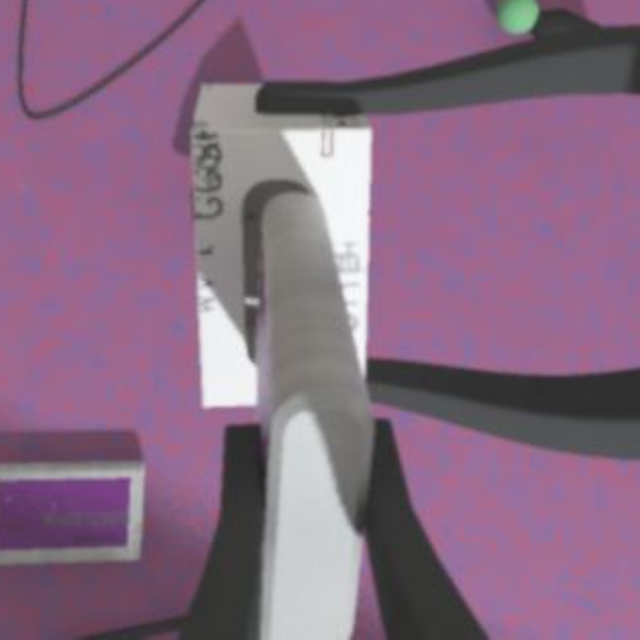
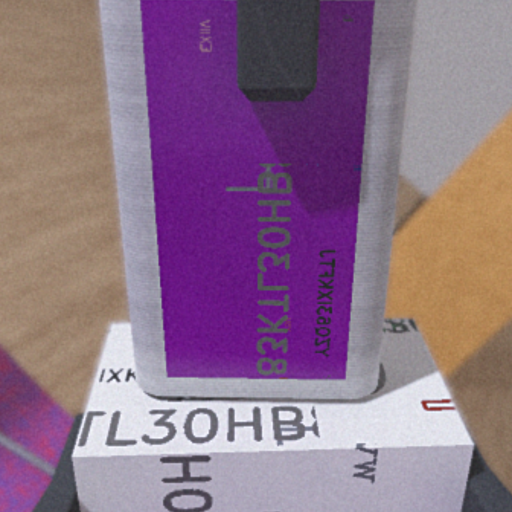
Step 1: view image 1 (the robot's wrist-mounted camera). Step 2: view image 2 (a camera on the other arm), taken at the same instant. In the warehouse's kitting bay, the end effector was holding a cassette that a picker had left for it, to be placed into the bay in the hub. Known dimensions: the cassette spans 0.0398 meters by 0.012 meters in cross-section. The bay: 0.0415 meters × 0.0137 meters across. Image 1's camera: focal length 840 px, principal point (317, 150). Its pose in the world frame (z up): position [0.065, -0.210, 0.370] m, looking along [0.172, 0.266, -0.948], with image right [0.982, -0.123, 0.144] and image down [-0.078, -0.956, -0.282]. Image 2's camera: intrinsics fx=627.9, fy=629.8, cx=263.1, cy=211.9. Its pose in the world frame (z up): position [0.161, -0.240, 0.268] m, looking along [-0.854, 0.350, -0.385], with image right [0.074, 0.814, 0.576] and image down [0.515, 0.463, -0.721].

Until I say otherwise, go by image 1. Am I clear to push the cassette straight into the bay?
Not yet. Twist the cassette 3.7 degrees counterclockwise, as seen from its back end. Shift the cassette 0.20 cm left and 0.14 cm towards the camera. Then guide it straight in.
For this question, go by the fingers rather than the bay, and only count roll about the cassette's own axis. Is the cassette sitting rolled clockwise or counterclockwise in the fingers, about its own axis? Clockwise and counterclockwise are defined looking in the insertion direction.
clockwise
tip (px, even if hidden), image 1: (289, 285)
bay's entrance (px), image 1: (278, 279)
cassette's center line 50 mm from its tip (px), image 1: (306, 453)
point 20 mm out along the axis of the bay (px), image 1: (282, 332)
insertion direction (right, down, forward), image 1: [-0.07, -0.31, 0.95]
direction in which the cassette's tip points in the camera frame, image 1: [-0.08, -0.31, 0.95]
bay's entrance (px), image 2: (263, 371)
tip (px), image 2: (256, 378)
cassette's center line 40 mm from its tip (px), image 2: (257, 151)
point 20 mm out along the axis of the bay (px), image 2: (264, 269)
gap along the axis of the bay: 0.02 cm
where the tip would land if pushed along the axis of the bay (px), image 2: (256, 379)
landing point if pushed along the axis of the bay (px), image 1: (289, 285)
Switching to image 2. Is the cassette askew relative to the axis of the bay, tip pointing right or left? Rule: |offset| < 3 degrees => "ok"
ok
